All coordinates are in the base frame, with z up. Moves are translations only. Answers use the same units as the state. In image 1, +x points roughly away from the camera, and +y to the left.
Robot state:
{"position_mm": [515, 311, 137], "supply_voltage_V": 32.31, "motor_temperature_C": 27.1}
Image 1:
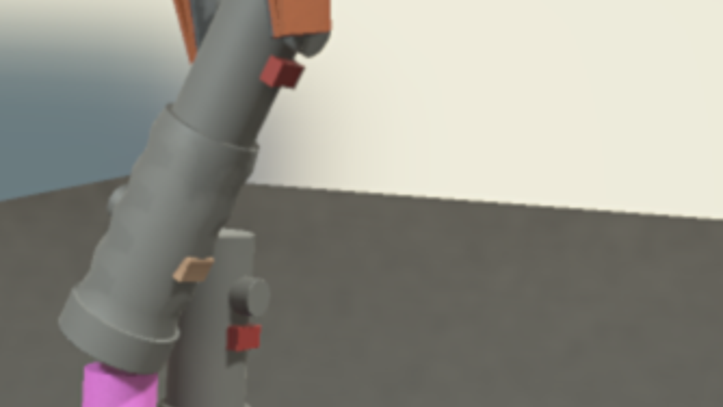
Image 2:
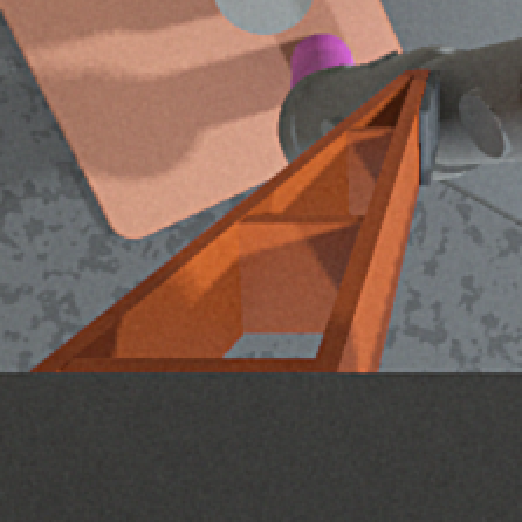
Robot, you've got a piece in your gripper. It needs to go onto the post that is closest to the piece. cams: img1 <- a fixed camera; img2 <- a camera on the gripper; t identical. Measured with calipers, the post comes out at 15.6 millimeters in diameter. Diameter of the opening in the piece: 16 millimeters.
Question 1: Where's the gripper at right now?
[515, 311, 137]

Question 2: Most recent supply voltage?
32.31 V

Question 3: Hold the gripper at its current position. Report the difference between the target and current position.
[0, 0, 0]
